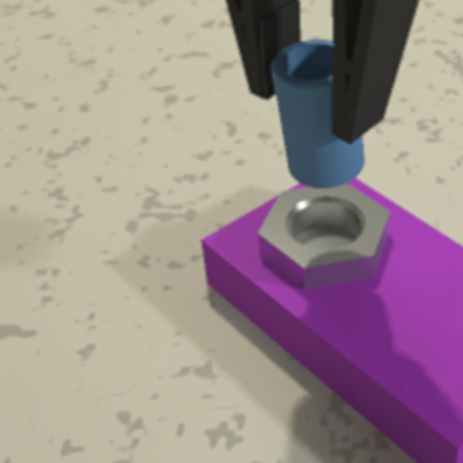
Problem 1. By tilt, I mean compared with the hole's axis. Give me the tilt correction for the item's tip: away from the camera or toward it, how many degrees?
Toward the camera, 4.1°

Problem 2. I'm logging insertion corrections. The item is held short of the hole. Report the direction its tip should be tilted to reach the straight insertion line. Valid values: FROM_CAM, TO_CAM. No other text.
TO_CAM

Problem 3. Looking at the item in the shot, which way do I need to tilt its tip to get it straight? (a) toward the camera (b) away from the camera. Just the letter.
a

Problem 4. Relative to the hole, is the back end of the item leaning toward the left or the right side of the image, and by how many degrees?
Toward the left side, 4.8 degrees

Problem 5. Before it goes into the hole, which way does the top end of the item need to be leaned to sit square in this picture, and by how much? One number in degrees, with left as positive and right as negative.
-4.8°

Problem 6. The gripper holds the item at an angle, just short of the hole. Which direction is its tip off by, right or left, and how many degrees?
Right, 4.8 degrees

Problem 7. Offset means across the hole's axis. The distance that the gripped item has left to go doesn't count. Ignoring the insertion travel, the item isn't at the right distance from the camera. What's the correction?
Move it farther from the camera.

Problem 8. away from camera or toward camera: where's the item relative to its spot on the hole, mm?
toward camera, 7.0 mm
